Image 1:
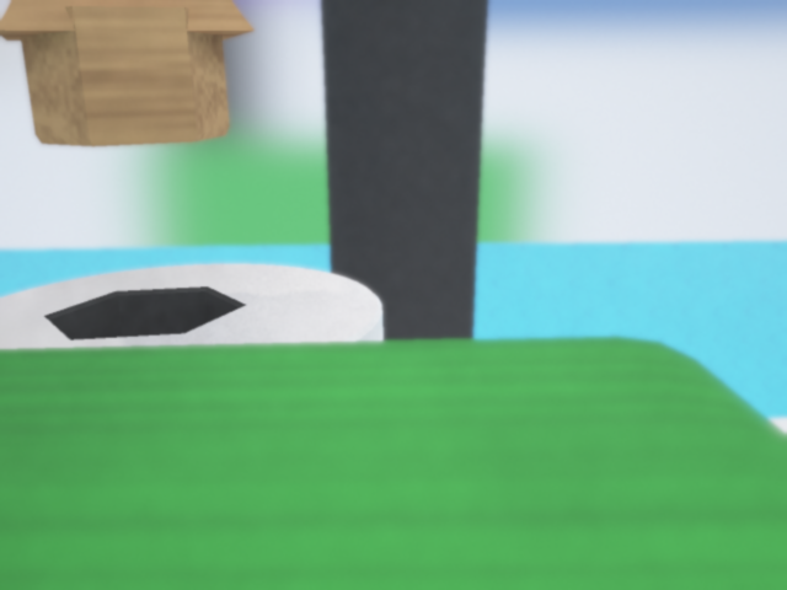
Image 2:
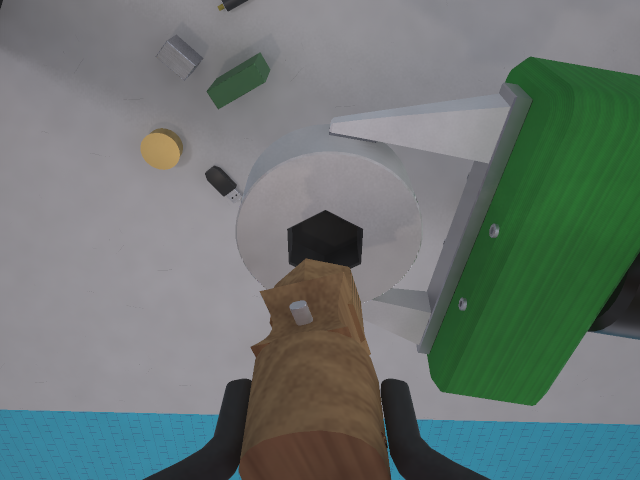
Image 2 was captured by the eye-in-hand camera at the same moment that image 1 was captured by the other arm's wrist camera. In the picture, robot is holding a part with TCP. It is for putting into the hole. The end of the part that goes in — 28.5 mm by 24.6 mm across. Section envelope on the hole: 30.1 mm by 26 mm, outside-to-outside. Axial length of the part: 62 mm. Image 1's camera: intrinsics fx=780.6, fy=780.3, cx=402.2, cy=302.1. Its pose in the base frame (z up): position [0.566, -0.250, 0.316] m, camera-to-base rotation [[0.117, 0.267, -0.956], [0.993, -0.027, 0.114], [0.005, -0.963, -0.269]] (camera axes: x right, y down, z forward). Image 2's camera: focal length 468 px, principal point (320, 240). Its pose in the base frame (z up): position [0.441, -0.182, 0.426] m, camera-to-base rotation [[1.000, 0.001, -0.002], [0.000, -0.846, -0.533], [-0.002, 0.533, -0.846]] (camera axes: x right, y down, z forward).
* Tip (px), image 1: (137, 139)
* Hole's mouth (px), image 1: (146, 310)
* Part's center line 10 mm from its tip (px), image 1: (129, 71)
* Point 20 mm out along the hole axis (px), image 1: (131, 184)
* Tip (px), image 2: (318, 291)
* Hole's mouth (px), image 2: (325, 246)
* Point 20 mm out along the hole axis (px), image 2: (325, 280)
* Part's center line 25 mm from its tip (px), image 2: (317, 349)
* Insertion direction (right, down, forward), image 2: [0.00, -0.56, 0.83]
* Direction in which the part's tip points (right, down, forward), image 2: [0.00, -0.56, 0.83]
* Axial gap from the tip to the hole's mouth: 27 mm
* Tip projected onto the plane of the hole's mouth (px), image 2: (318, 244)
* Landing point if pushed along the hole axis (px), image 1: (156, 305)
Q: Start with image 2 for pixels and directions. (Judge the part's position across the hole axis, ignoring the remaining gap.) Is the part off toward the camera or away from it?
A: toward
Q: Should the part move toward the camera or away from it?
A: away
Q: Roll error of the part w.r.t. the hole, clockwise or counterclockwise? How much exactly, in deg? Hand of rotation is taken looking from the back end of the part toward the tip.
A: 16° counterclockwise
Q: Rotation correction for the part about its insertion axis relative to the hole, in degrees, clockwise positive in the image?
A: +16
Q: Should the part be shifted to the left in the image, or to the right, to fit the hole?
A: It should be shifted to the right.
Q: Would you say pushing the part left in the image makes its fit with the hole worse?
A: Yes
